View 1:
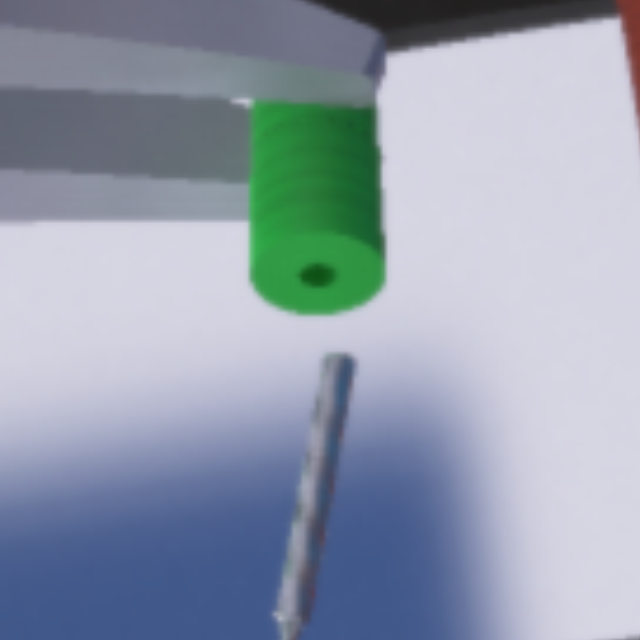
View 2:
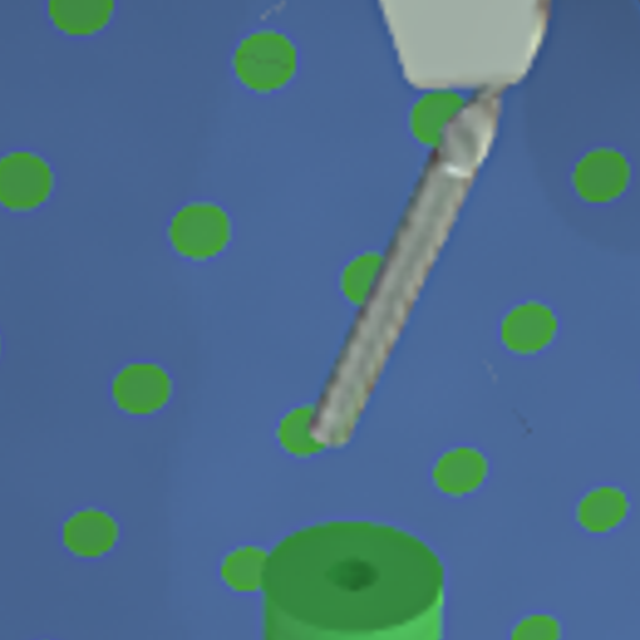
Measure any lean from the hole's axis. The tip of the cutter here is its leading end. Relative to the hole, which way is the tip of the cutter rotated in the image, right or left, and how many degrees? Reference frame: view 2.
Left, 18 degrees
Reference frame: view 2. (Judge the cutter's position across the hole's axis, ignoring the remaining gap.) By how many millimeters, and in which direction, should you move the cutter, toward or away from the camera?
1.9 mm toward the camera
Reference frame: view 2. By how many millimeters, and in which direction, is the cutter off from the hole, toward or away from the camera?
1.9 mm away from the camera
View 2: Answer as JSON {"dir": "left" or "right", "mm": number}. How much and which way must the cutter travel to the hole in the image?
{"dir": "right", "mm": 2.0}
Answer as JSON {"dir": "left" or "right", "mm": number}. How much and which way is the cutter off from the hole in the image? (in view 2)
{"dir": "left", "mm": 2.0}
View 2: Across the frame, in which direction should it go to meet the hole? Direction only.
right
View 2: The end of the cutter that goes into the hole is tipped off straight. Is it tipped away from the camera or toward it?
away
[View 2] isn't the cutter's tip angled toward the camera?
no
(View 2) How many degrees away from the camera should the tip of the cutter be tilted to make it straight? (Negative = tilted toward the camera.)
-12°
